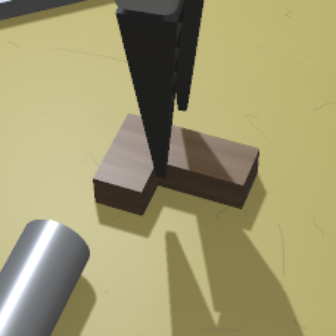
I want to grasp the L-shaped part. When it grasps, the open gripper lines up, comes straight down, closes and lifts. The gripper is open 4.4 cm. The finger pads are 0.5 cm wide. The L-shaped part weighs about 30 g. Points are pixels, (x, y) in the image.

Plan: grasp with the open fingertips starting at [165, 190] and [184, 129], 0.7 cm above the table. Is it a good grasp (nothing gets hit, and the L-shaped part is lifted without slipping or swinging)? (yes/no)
yes
